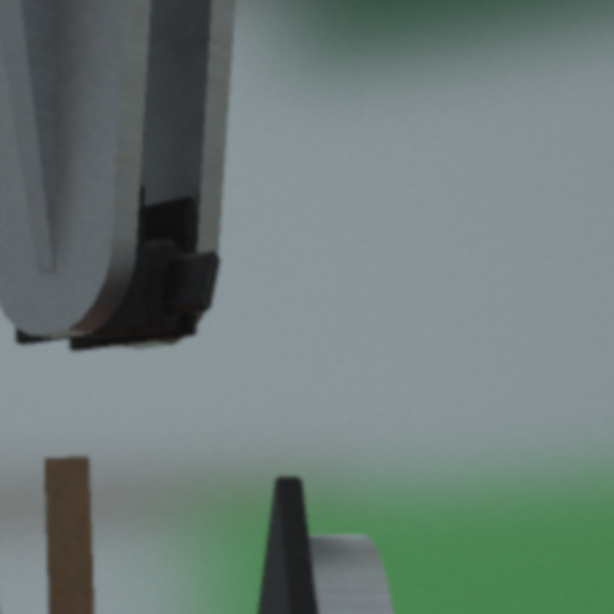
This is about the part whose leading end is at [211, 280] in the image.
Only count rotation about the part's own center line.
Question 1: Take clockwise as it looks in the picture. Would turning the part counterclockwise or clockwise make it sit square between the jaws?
Counterclockwise
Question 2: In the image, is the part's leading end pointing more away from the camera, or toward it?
Toward
